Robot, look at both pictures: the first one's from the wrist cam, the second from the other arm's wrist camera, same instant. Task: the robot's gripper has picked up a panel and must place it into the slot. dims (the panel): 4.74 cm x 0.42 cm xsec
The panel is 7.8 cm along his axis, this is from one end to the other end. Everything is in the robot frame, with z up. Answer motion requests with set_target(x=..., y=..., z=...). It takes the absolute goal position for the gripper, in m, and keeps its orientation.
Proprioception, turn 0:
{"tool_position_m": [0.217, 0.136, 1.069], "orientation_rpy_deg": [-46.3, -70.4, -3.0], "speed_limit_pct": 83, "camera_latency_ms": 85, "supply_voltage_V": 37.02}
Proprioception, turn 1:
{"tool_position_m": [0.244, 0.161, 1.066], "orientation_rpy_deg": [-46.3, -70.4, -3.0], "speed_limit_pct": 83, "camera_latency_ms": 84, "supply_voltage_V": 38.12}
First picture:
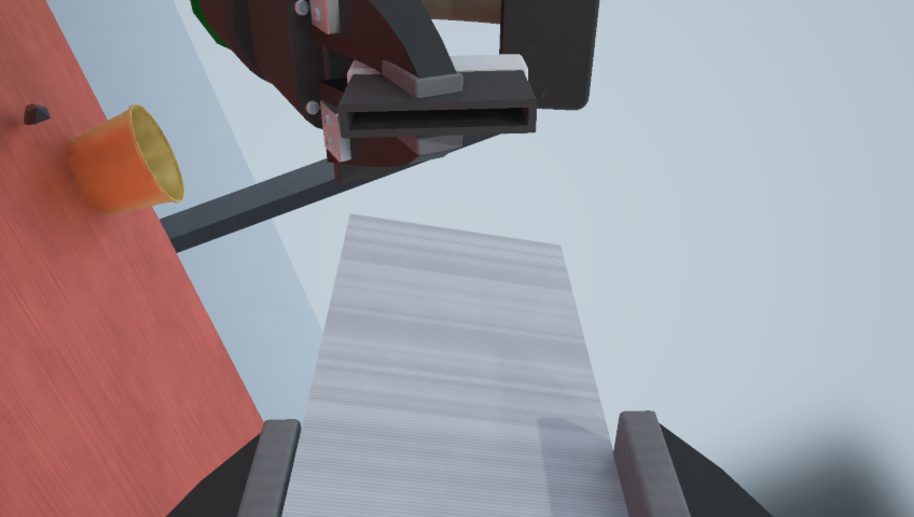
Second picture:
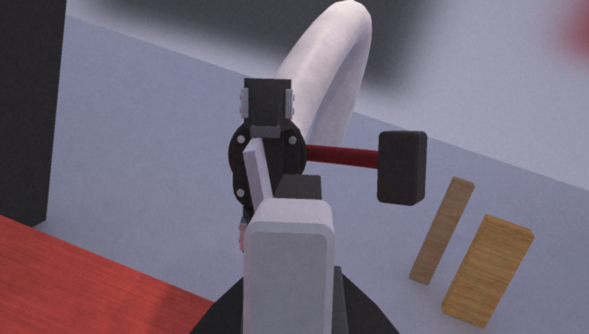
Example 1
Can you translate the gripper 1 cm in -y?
set_target(x=0.244, y=0.151, z=1.066)
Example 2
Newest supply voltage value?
38.12 V
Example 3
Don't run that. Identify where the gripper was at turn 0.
[0.217, 0.136, 1.069]
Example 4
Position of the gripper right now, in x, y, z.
[0.244, 0.161, 1.066]
